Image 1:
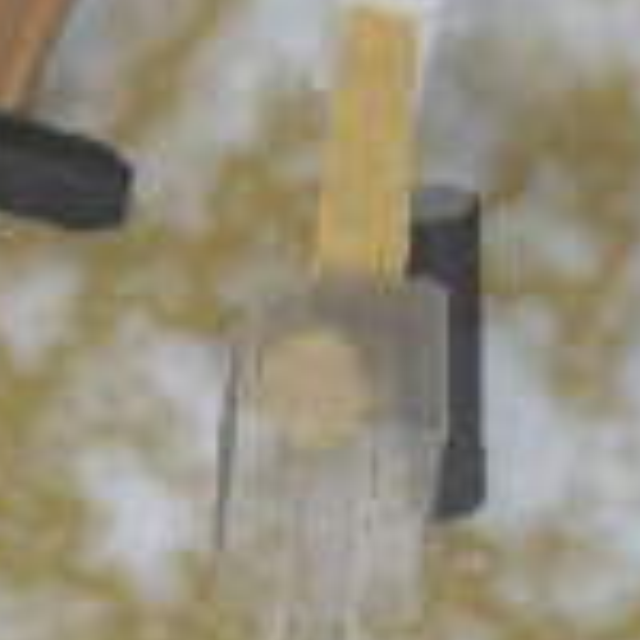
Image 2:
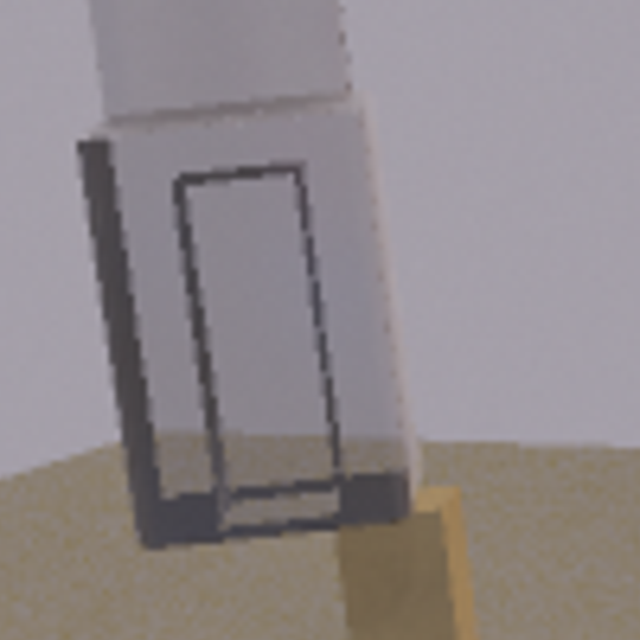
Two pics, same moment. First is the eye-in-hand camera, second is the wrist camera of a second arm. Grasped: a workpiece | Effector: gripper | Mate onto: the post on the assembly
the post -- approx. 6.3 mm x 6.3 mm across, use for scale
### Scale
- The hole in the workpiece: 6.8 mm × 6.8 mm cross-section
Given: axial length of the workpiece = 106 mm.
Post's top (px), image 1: [357, 284]
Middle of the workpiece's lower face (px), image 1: [336, 368]
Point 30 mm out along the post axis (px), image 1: [341, 493]
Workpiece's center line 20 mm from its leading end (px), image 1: [325, 503]
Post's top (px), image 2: [397, 501]
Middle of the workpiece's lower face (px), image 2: [284, 508]
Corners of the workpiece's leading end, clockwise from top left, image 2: [165, 495], [421, 466], [413, 522], [135, 553]
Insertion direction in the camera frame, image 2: [0.10, 0.96, 0.26]
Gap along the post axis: 0.2 mm
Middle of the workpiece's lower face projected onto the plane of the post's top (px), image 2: [285, 510]
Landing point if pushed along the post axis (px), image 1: [337, 367]
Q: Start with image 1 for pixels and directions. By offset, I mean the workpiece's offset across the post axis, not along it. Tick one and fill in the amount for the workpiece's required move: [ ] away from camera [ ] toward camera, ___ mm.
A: Toward camera, 6.5 mm
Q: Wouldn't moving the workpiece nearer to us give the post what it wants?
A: Yes
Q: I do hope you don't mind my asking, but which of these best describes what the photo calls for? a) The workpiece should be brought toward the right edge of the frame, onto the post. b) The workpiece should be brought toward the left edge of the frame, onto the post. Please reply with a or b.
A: a
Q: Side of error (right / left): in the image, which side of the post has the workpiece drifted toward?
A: Left
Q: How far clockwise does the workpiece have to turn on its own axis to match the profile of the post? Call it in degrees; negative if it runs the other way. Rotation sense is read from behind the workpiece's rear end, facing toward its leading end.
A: 8
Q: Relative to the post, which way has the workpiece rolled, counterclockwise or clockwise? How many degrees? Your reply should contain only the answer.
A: 8 deg counterclockwise
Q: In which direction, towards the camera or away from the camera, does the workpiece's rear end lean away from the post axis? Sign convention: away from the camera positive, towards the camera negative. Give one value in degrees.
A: 0
